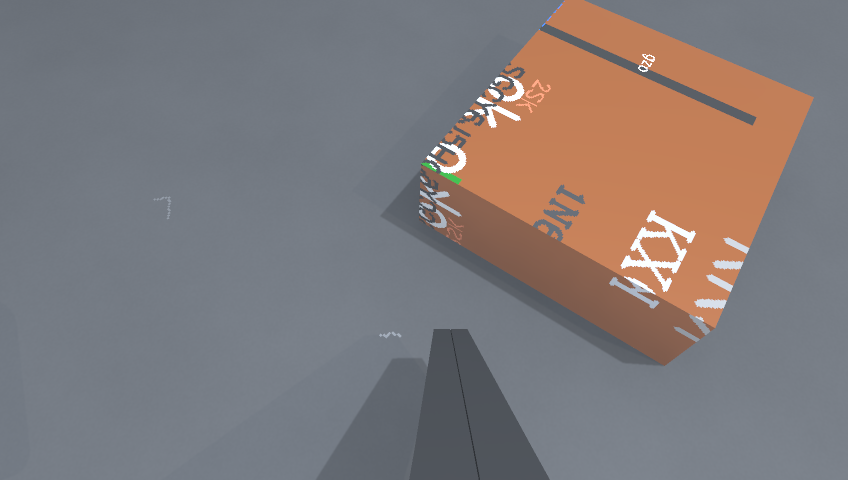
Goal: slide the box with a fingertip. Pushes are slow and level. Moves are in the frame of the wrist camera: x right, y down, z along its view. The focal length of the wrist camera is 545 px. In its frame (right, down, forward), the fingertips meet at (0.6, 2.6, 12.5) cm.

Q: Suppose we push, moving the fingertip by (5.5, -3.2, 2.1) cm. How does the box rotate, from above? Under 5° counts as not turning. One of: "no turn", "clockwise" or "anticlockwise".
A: anticlockwise

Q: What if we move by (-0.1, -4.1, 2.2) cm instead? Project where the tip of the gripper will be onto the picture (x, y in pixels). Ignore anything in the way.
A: (442, 184)
